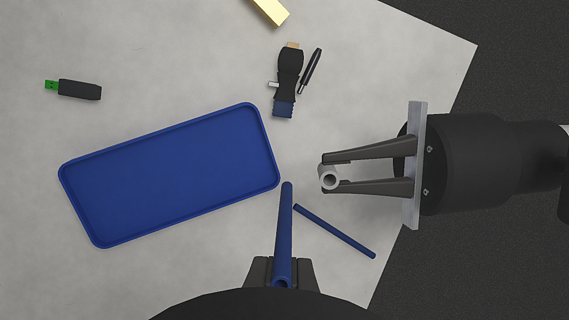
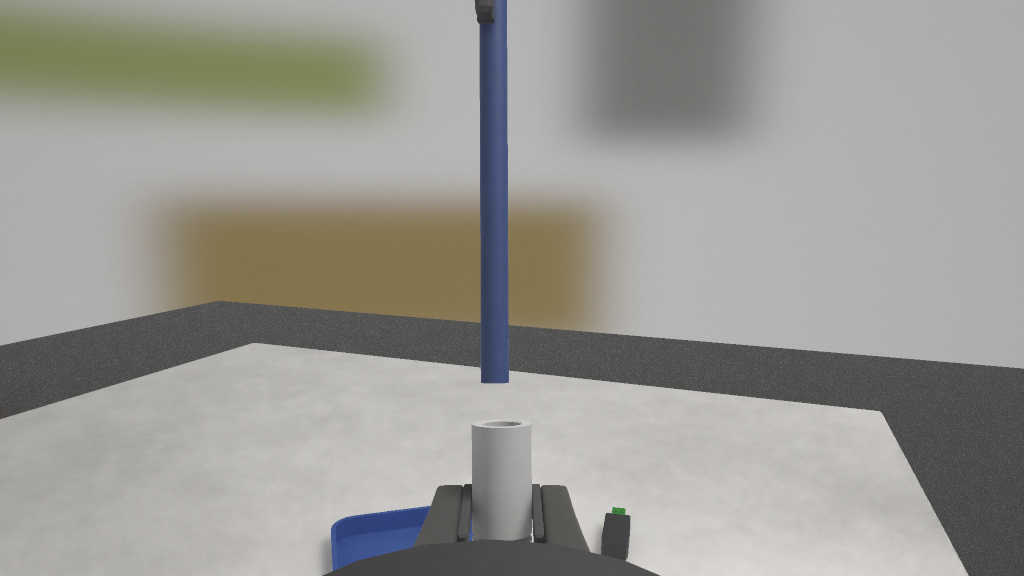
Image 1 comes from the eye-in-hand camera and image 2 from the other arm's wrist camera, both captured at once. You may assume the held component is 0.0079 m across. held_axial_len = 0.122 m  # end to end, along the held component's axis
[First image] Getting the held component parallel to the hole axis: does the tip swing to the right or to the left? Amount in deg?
0°
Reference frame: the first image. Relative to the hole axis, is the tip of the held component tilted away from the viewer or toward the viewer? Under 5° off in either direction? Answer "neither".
neither
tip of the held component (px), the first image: (286, 186)
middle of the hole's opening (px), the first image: (329, 180)
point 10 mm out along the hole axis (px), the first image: (331, 184)
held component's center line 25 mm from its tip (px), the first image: (286, 198)
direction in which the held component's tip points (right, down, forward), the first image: [0.03, -0.25, 0.97]
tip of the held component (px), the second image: (494, 382)
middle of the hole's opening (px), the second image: (501, 423)
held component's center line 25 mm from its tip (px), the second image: (494, 293)
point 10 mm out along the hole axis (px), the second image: (501, 380)
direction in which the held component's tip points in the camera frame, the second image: [0.01, 1.00, -0.03]
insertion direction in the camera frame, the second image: [0.01, 1.00, -0.03]
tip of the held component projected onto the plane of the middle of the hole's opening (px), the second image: (494, 407)
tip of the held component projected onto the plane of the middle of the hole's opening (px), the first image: (287, 183)
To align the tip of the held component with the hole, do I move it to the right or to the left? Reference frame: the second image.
right
